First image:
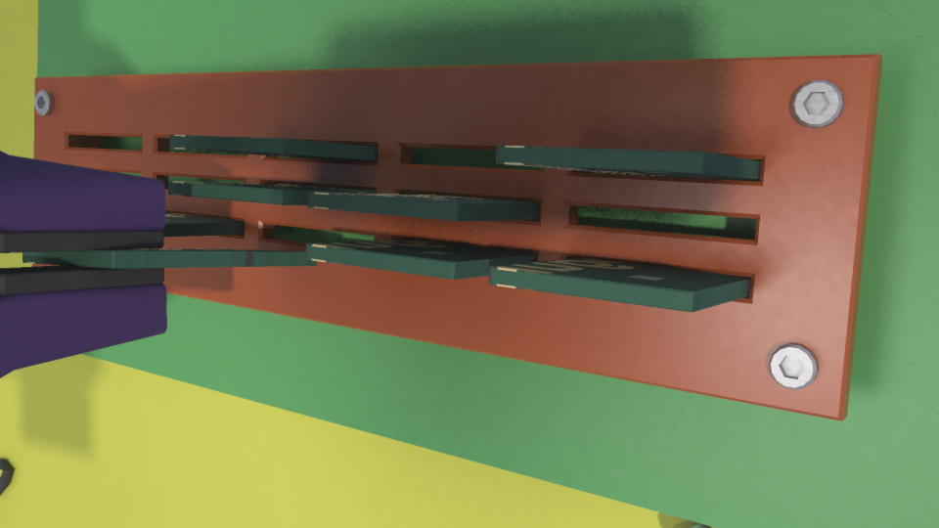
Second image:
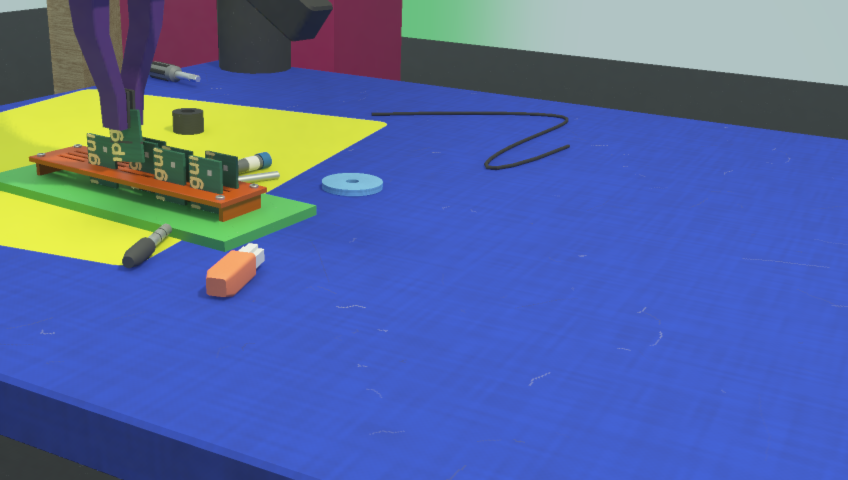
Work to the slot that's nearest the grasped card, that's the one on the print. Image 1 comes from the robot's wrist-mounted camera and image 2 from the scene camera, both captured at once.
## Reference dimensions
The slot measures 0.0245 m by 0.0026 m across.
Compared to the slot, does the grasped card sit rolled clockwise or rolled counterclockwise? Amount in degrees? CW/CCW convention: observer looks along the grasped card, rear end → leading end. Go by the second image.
5° counterclockwise

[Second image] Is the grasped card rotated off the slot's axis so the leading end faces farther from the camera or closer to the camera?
closer

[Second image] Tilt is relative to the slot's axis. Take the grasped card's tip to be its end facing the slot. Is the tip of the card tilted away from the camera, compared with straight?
No

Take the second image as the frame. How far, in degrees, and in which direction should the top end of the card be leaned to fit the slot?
3° to the right

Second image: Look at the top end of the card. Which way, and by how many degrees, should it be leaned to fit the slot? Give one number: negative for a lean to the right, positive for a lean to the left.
-3°
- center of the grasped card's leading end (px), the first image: (266, 257)
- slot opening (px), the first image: (313, 237)
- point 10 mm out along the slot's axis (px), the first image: (267, 238)
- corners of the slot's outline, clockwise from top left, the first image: (260, 223), (371, 235), (371, 252), (260, 238)
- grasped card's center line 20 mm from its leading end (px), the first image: (149, 257)
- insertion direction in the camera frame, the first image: [0.56, -0.04, 0.83]
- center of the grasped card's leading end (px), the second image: (128, 161)
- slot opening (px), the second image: (136, 173)
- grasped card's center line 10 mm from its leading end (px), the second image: (127, 145)
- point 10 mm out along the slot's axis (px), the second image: (135, 157)
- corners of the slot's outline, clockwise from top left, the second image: (120, 170), (123, 169), (152, 176), (148, 177)
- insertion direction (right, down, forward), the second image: [-0.03, 0.94, 0.33]
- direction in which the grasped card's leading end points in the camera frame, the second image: [0.03, 0.97, 0.26]
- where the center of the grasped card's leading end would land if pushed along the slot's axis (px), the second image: (129, 173)
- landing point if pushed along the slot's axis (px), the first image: (302, 254)

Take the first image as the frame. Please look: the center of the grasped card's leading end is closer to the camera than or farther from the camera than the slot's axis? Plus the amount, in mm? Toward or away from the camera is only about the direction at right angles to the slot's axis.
2.6 mm farther
